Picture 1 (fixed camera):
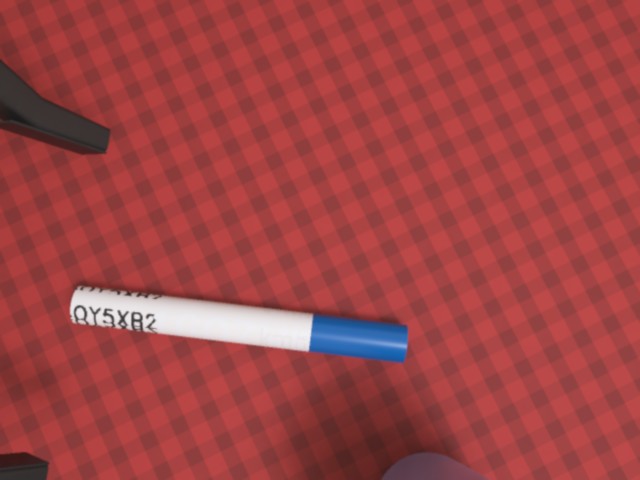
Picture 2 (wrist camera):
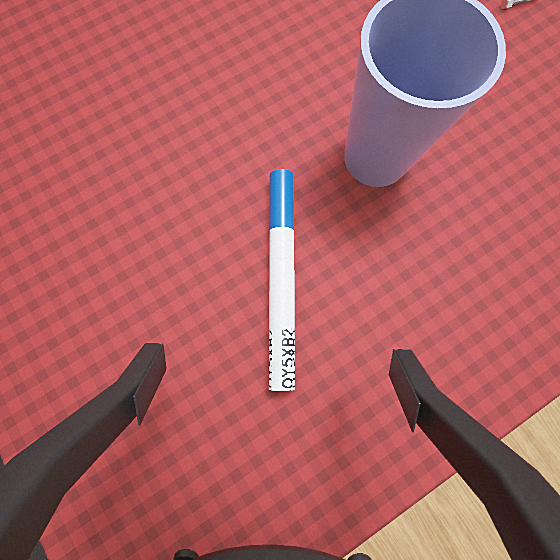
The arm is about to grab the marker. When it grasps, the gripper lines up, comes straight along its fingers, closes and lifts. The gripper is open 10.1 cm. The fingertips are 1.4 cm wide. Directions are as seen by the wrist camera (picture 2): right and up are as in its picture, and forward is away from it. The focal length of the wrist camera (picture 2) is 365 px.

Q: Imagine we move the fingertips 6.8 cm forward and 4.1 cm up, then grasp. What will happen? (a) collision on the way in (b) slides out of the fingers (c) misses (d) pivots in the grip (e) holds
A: e
